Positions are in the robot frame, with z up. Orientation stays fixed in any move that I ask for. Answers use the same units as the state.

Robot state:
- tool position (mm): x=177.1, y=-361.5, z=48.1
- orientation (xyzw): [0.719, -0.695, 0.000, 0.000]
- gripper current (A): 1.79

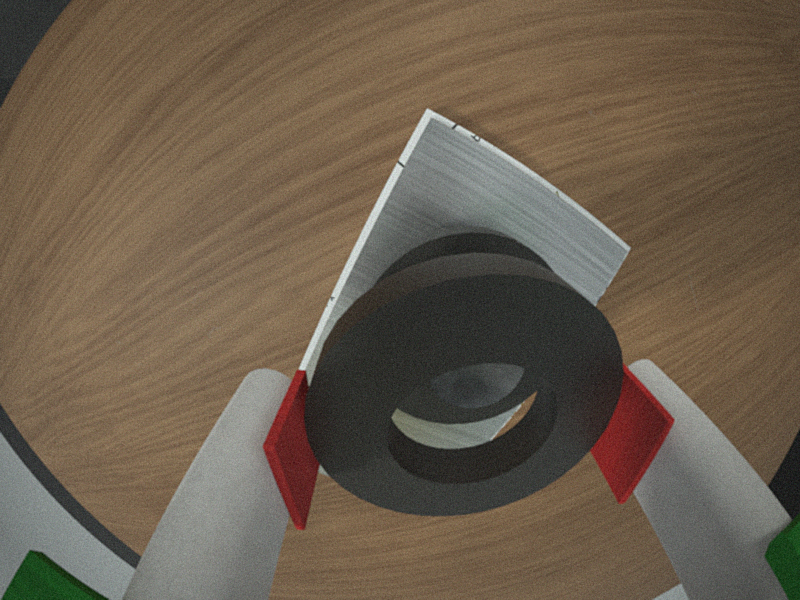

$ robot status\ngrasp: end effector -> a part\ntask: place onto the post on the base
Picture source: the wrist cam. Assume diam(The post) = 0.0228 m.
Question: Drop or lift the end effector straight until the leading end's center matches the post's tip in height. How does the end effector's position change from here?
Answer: x=0.0, y=0.0, z=-11.9
